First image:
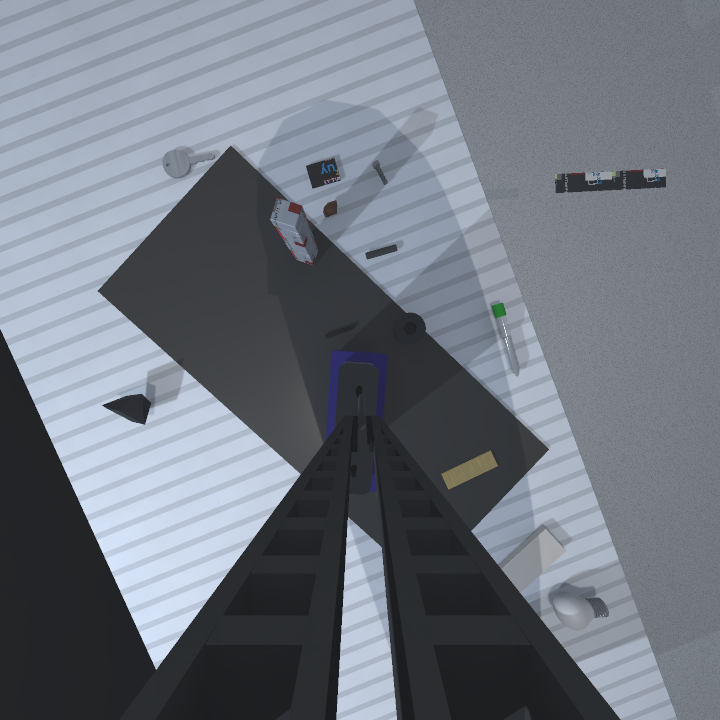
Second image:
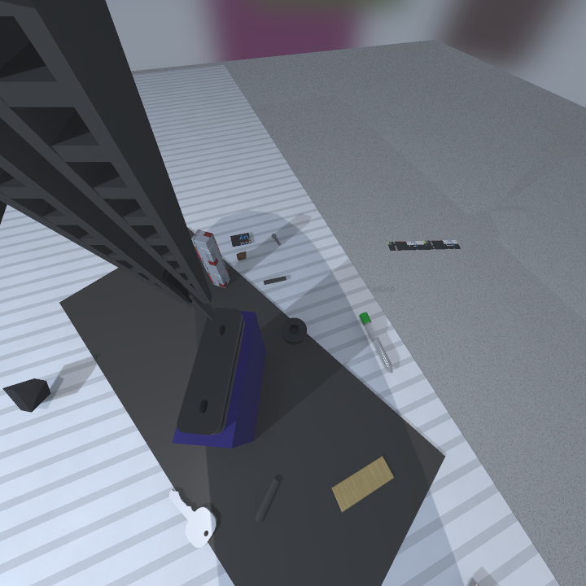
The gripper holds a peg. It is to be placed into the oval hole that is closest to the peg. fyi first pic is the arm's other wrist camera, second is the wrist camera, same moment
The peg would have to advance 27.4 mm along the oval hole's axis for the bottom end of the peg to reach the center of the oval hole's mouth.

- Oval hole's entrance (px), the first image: [359, 392]
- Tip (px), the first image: [361, 400]
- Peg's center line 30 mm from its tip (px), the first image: [361, 418]
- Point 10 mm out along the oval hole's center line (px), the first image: [359, 394]
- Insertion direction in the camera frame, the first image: [-0.02, -0.04, 1.00]
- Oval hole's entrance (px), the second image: [222, 330]
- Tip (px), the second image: [213, 314]
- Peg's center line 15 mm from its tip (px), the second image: [205, 305]
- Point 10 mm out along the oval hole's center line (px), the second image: [218, 324]
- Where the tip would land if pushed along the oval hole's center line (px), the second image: [223, 330]
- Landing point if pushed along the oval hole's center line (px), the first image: [360, 392]
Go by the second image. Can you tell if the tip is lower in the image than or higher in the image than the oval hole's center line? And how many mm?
0 mm
